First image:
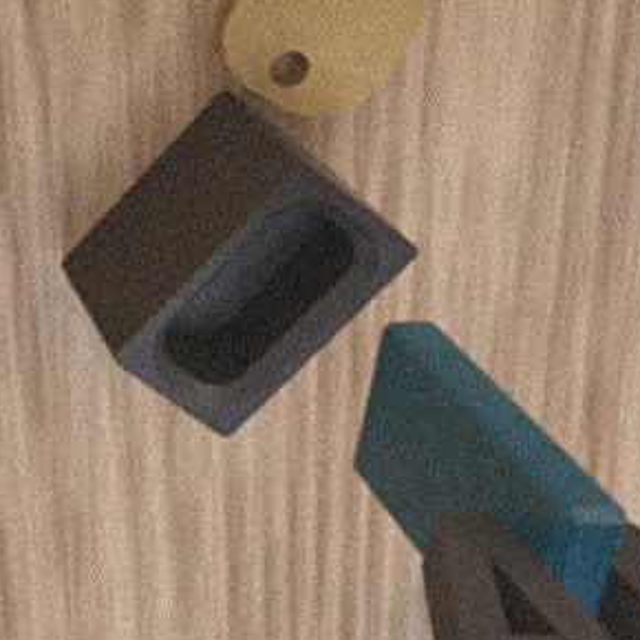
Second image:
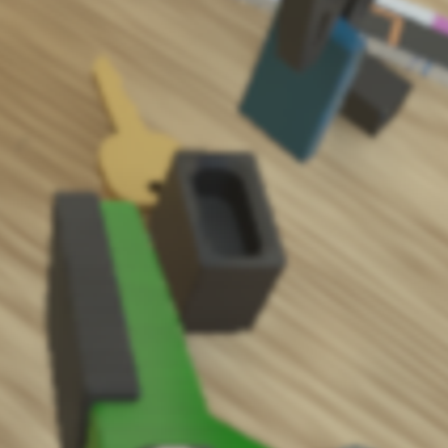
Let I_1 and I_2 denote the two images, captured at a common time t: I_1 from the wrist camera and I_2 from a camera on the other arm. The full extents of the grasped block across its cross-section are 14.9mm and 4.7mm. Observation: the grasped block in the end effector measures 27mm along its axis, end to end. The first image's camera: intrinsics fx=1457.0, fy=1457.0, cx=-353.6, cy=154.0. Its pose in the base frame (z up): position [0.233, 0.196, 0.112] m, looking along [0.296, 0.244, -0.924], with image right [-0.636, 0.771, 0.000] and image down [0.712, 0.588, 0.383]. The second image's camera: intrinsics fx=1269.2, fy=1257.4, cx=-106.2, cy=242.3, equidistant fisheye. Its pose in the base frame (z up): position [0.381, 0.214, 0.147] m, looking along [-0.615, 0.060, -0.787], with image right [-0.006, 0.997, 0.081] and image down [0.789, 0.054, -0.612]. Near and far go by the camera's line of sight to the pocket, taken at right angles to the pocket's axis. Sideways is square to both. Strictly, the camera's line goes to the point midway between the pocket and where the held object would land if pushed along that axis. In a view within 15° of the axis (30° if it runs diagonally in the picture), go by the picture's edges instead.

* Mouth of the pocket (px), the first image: [264, 306]
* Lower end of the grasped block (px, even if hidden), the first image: [389, 393]
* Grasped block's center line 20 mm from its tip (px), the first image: [519, 540]
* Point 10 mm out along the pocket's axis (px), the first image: [308, 360]
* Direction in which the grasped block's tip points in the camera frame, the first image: [0.00, -0.38, 0.92]
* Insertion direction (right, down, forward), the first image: [0.00, -0.38, 0.92]
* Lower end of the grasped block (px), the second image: [274, 135]
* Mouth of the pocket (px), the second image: [229, 206]
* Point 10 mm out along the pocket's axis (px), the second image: [246, 167]
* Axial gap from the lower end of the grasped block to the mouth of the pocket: 15 mm
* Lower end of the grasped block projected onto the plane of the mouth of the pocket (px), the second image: [248, 194]
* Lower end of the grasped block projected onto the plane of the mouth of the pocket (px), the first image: [314, 308]

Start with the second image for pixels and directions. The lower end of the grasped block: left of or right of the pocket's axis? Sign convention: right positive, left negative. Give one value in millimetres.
2

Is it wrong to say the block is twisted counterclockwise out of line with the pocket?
No

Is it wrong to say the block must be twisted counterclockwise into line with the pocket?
Yes

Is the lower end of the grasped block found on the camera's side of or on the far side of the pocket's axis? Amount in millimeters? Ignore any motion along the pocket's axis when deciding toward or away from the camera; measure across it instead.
Far side, 4 mm

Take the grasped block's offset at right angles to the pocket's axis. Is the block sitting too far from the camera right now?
Yes
